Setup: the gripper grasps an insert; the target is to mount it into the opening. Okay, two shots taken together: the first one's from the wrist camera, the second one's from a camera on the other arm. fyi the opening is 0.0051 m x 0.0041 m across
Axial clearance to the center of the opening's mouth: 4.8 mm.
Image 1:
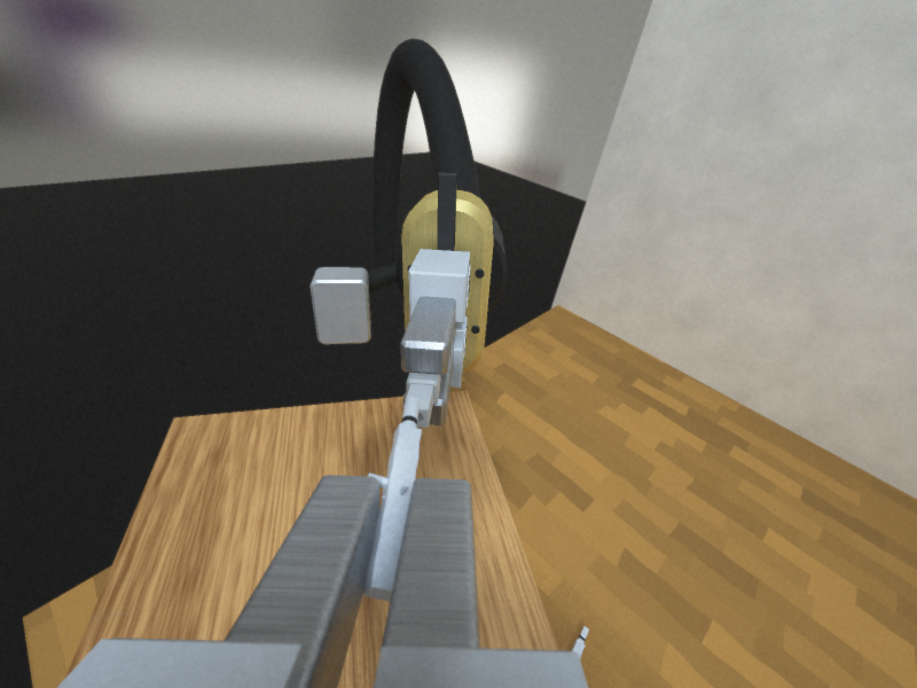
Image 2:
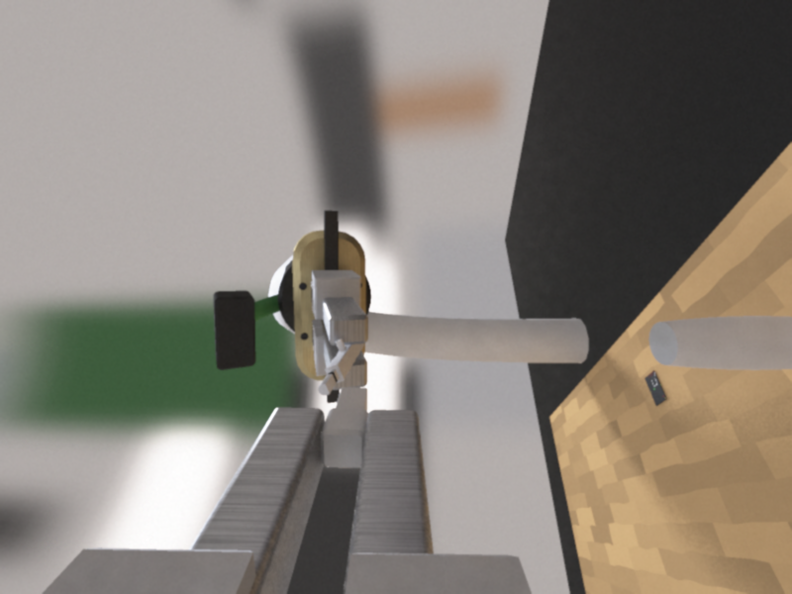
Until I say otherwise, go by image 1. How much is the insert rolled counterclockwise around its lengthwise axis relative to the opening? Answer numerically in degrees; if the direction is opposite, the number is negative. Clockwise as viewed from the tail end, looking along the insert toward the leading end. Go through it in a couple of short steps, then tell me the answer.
Across its leading end, its midline runs from (405, 399) to (419, 403)
Matched to the opening, that would run from (405, 401) to (419, 401)
So it's rolled about 23° clockwise
Final answer: -23
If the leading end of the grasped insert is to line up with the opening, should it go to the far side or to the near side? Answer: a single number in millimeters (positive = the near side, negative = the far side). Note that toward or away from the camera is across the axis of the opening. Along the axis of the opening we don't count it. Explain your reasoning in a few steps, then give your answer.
Image 1: leading end at (412, 401), opening at (416, 418)
Image 2: leading end at (324, 389), opening at (354, 398)
Let g be the gap along the axis, d the offset away from image 1's camera, and s the offset to the right in image 1
s ≈ -2.3 mm
In image 1 it looks -4.6 mm out along the axis: 0.68 g + 0.74 d + 0.01 s = -4.6
In image 2 it looks -10.7 mm across the axis (right is positive): 0.92 d + 0.4 s = -10.7
Solving: g = 4.8 mm, d = -10.6 mm
Final answer: -10.6
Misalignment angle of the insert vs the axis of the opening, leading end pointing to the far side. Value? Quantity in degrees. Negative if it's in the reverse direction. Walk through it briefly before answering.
If it were straight, the insert would be seen about 40° from end-on
It's seen about 46° from end-on
Its tail end leans 46 - 40 = 6° to the far side, so its leading end points to the near side
Final answer: -6
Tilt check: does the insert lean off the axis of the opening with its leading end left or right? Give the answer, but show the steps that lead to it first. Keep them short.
Leading end at (412, 401)
50 mm back along its center line: (384, 580)
If it were straight, that would be at (368, 566)
The difference has a component of 19.7 px right
At about 5.11 px/mm, that's 19.7 / 5.11 = 3.9 mm
Its tail end leans asin(3.9 / 50) = 4° that way, so its leading end points left
Final answer: Left
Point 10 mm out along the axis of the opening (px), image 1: (410, 439)
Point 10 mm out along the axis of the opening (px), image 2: (358, 382)
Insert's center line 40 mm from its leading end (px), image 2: (352, 348)
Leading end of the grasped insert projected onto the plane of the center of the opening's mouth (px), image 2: (321, 397)
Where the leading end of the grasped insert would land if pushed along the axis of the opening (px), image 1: (415, 392)
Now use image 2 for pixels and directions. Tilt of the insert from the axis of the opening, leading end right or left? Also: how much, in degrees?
Left, 7°
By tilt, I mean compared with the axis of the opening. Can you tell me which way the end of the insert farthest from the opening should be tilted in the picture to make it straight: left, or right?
Left
